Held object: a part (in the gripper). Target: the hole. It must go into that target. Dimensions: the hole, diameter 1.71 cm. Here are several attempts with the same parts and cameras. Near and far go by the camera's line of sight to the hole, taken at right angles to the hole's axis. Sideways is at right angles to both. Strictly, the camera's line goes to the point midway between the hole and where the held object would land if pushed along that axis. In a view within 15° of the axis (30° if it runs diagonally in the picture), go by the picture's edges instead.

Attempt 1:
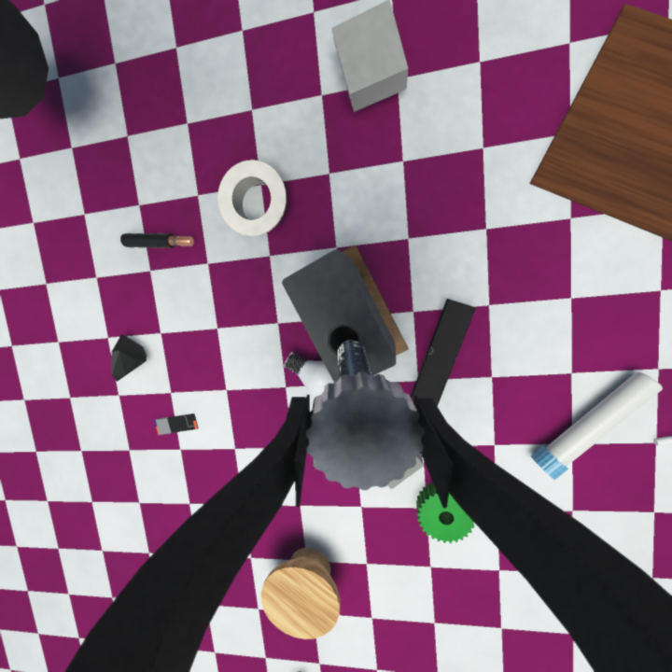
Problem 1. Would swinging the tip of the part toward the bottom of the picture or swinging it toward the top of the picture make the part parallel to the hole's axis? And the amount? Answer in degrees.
Down, 8°
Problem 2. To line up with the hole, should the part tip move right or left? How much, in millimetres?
Left, 5.0 mm
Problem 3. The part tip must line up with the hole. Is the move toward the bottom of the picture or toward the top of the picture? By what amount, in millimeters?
Up, 5.9 mm
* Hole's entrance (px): (343, 340)

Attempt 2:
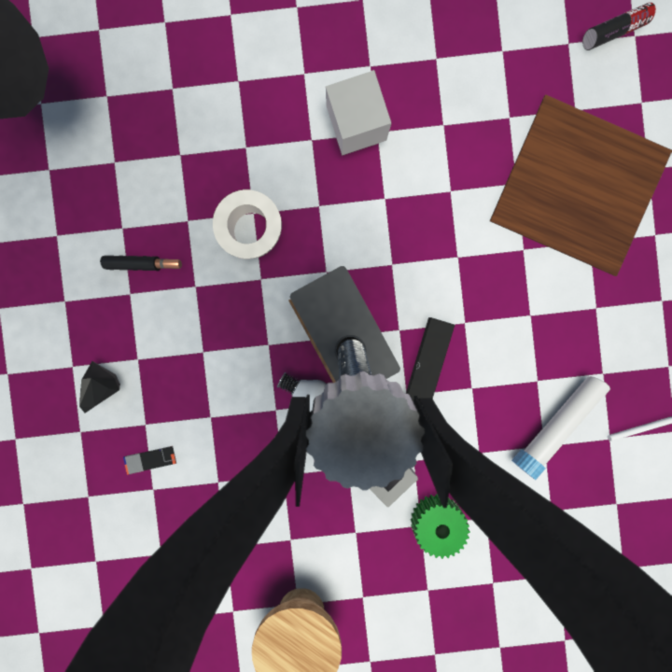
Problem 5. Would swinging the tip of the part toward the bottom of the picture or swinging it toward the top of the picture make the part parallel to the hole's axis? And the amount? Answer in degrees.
Down, 16°
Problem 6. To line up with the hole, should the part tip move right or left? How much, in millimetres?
Left, 0.1 mm
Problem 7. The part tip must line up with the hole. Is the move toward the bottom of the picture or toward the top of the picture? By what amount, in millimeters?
Up, 0.1 mm
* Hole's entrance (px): (350, 350)

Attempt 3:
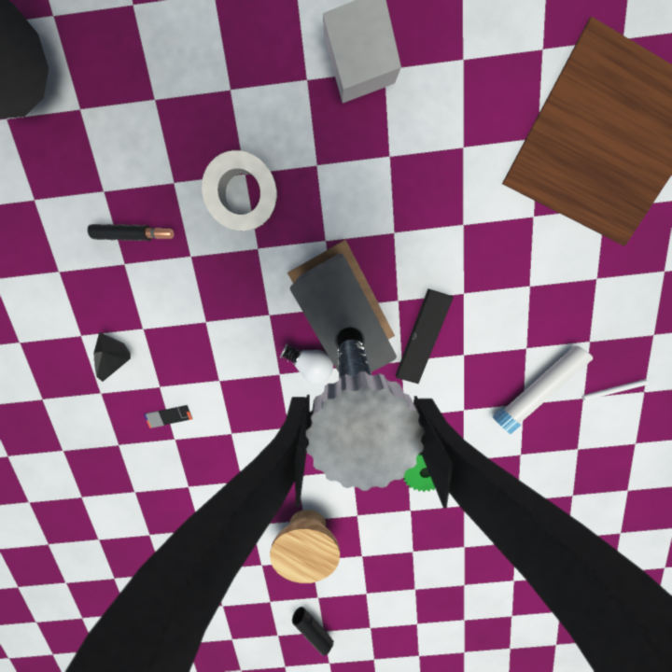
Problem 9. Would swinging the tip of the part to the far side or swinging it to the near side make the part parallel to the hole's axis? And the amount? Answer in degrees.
0°
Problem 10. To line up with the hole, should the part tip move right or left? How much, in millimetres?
0.0 mm
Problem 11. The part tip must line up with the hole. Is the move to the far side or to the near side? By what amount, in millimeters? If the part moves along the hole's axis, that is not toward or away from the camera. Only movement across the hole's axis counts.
0.0 mm
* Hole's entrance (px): (349, 340)

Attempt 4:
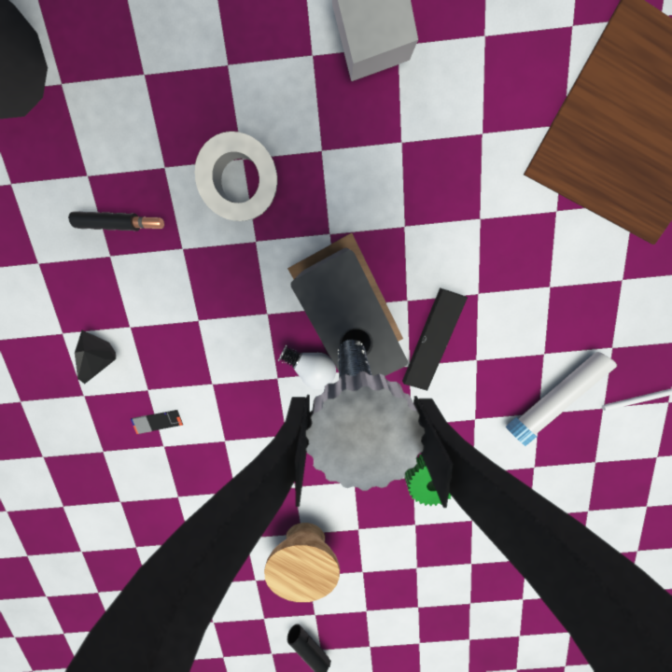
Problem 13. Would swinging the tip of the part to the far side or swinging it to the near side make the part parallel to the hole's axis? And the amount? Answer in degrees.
0°
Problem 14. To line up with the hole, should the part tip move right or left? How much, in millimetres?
Right, 3.5 mm
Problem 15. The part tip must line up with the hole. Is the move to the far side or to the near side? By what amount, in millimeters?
Near side, 4.0 mm
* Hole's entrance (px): (356, 343)

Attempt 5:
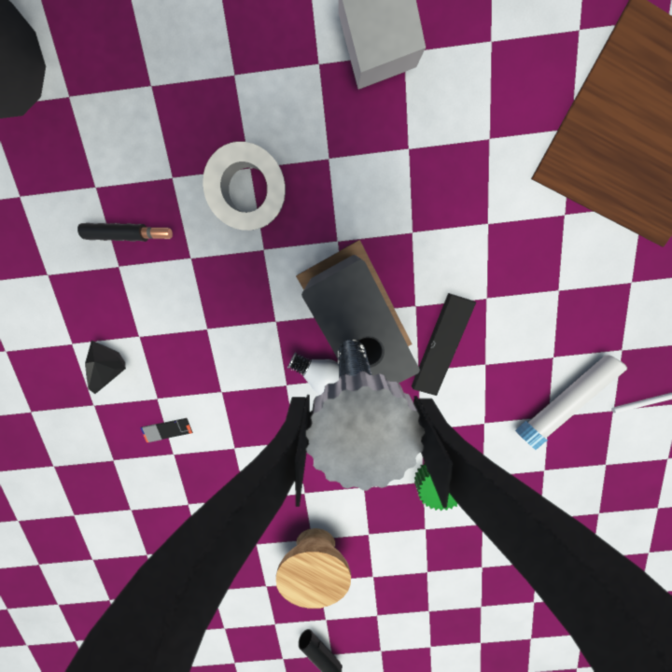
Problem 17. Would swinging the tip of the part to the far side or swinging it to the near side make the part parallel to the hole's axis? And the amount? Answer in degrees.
0°
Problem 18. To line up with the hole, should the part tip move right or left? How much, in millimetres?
Right, 9.1 mm
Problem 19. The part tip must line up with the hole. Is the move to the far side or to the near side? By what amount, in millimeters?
Far side, 2.4 mm
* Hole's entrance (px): (367, 352)

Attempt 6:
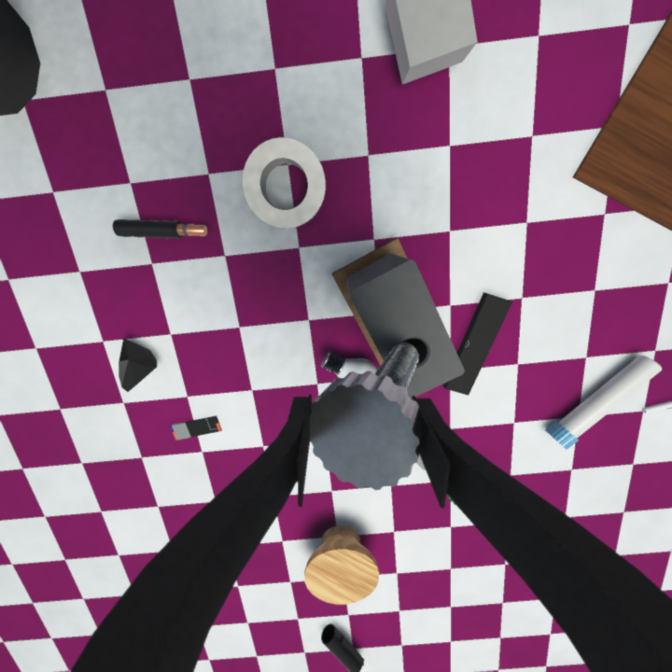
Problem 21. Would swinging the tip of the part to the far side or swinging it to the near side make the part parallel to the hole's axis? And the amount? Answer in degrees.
Near side, 13°
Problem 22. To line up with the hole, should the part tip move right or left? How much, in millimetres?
Right, 4.8 mm
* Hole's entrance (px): (413, 353)
